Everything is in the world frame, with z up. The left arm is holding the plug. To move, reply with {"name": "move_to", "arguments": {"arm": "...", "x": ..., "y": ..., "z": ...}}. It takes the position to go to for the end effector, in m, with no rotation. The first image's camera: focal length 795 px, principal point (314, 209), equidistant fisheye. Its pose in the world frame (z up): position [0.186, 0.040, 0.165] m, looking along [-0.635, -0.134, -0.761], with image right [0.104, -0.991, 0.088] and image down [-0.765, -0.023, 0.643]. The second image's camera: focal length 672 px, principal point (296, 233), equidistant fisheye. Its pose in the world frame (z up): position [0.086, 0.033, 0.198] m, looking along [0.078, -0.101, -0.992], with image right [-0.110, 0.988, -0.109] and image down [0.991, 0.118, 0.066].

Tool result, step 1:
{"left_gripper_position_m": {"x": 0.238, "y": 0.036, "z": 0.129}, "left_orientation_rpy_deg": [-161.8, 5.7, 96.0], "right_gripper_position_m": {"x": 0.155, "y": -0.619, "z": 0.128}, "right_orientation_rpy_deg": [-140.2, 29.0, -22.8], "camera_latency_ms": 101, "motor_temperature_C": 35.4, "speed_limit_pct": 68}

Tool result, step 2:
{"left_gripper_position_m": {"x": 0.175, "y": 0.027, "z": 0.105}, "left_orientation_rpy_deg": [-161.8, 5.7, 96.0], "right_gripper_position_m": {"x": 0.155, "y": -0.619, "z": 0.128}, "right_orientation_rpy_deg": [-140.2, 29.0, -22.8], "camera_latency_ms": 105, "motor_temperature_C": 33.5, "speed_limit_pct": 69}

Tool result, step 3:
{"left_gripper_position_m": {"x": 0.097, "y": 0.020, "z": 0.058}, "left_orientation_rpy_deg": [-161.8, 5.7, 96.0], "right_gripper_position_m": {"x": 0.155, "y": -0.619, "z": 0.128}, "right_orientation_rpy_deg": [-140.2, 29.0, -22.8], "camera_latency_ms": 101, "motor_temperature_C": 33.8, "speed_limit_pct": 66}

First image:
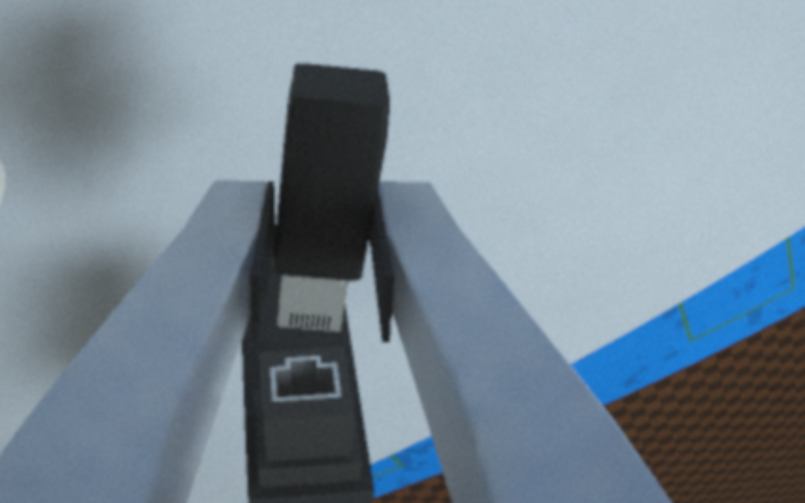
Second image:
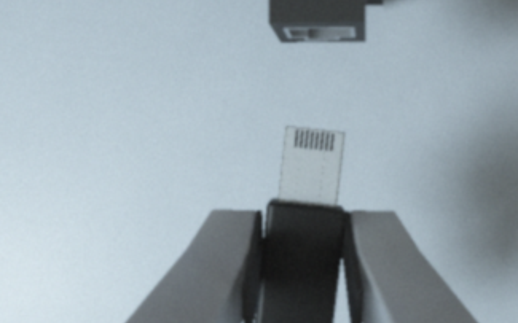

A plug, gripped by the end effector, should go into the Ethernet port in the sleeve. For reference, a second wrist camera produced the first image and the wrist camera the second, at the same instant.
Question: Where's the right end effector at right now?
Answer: {"x": 0.155, "y": -0.619, "z": 0.128}
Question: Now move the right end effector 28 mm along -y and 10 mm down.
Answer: {"name": "move_to", "arguments": {"arm": "right", "x": 0.155, "y": -0.647, "z": 0.118}}
